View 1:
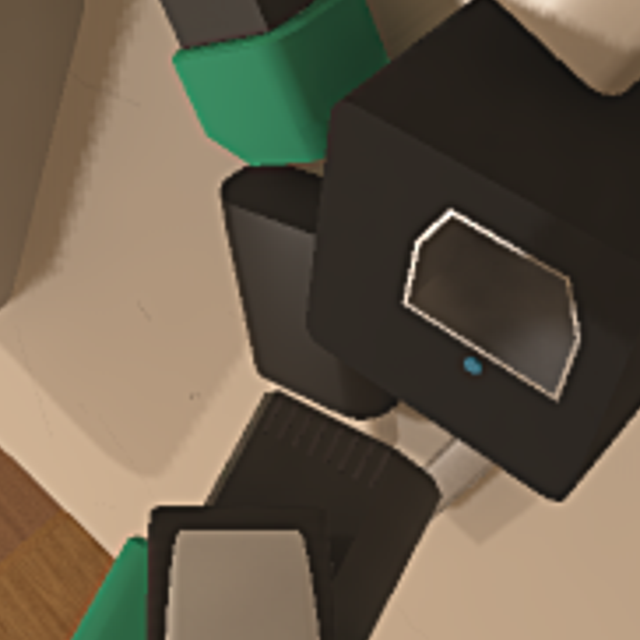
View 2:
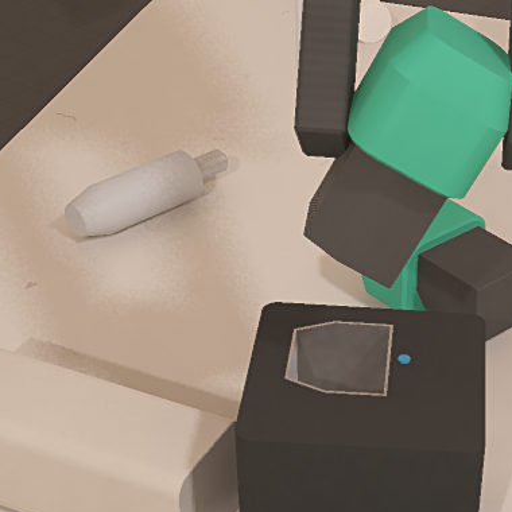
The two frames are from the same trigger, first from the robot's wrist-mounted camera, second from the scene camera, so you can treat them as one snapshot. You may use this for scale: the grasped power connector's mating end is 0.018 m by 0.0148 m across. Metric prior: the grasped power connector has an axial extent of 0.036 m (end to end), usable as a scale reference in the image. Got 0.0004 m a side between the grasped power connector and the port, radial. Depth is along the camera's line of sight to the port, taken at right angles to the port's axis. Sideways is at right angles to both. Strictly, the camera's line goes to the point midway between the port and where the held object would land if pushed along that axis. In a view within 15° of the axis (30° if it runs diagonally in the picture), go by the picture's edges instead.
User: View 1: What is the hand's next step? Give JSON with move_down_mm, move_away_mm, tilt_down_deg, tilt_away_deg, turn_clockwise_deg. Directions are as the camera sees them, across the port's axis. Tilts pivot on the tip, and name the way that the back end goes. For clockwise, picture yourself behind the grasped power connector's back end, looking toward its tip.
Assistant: {"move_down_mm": 0.3, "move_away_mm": -1.5, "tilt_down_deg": -17, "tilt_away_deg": -24, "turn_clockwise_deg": 0}
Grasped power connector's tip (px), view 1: (350, 436)
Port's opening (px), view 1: (492, 299)
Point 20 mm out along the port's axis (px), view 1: (374, 416)
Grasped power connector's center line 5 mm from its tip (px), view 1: (325, 483)
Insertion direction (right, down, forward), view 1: [0.68, -0.55, 0.49]
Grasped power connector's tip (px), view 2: (348, 242)
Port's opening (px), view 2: (339, 356)
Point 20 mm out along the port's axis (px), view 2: (340, 252)
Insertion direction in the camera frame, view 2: [-0.08, 0.78, 0.63]
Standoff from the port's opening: 23 mm
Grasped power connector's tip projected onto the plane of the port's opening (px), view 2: (347, 359)
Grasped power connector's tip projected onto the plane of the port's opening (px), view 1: (483, 303)
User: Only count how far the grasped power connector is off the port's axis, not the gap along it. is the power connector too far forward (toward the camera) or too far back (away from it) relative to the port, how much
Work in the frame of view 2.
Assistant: too far forward, 1 mm
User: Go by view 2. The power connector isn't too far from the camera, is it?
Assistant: No, it isn't.
